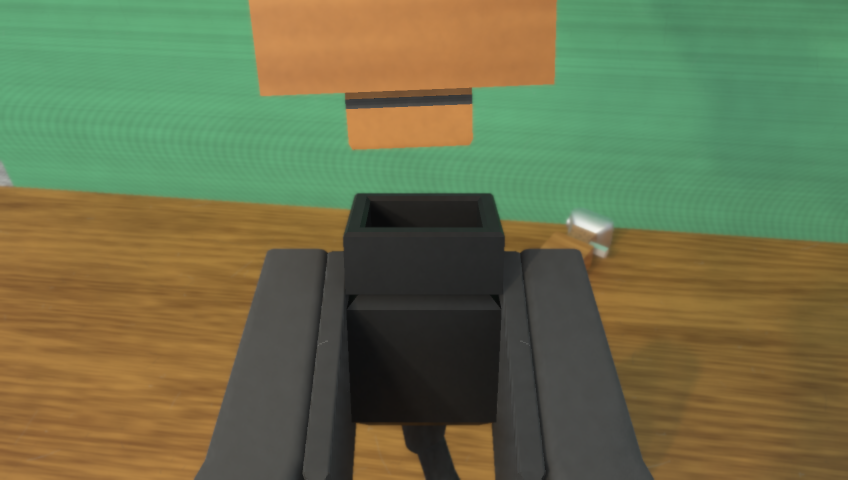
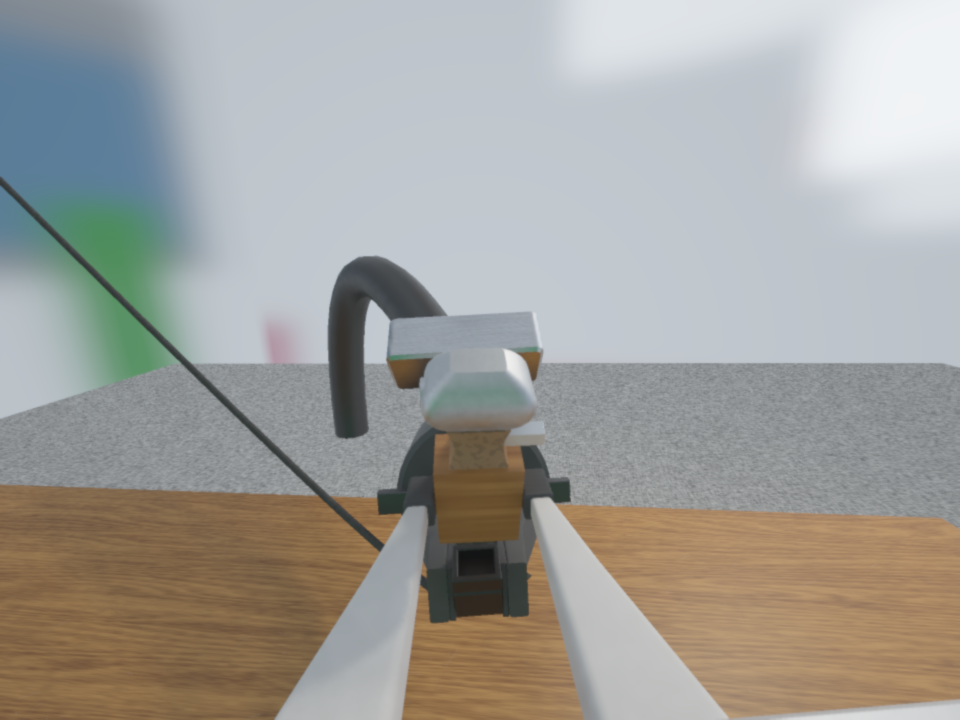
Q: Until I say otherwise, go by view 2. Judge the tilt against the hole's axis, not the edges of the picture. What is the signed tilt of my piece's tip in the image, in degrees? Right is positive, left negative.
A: -2°
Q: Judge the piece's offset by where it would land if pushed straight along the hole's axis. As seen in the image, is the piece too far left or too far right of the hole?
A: Too far right
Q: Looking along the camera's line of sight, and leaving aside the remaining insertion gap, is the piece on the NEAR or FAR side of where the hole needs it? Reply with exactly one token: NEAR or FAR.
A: FAR
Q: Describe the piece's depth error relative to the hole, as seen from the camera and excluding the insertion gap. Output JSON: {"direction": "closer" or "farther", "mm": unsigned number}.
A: {"direction": "farther", "mm": 4.7}
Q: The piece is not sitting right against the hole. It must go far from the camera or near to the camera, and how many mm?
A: Near to the camera, by 4.7 mm.
